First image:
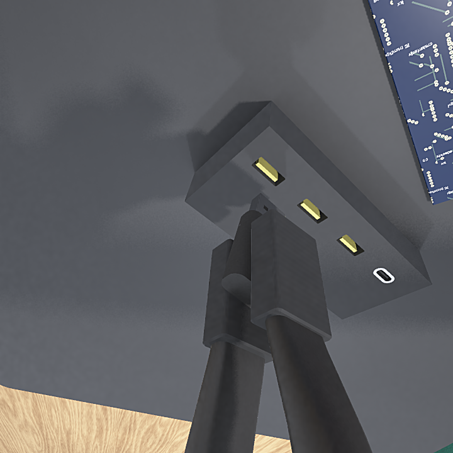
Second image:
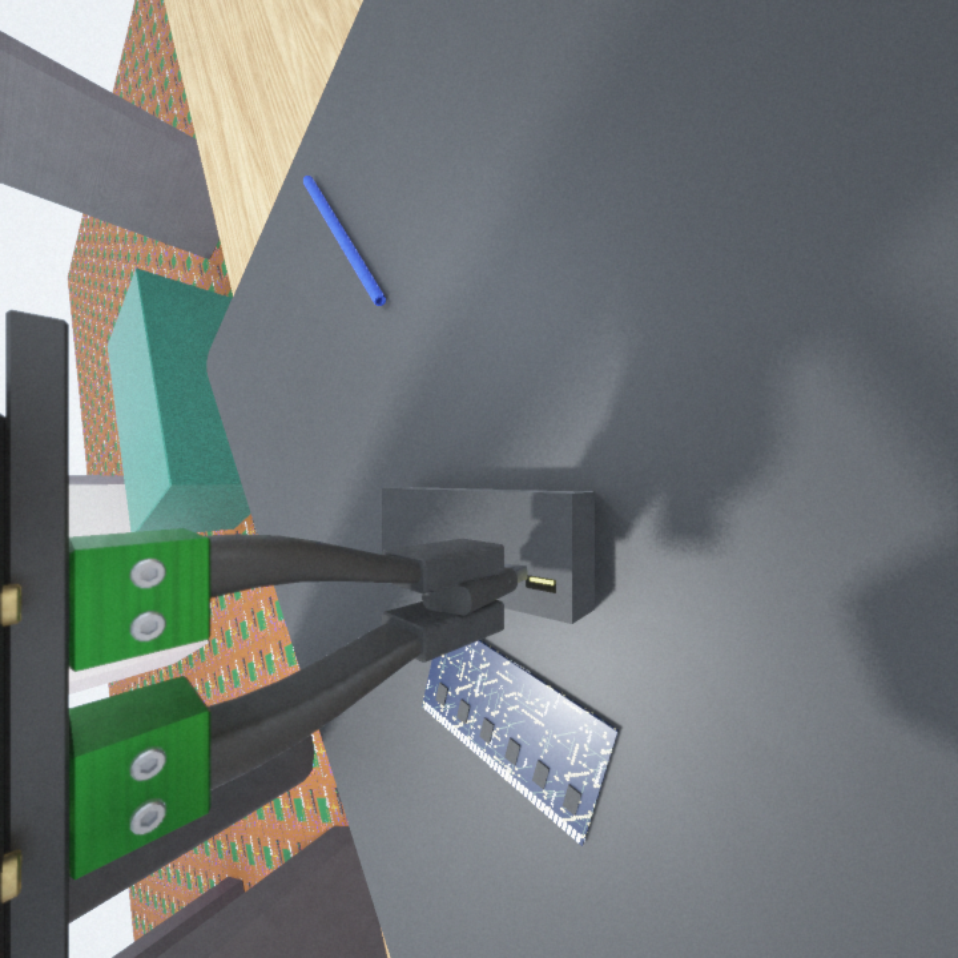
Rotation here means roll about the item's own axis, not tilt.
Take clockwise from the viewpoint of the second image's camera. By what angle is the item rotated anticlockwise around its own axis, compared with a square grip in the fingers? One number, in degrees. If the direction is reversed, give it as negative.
3
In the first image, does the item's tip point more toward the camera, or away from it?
Away
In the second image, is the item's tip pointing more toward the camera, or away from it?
Away
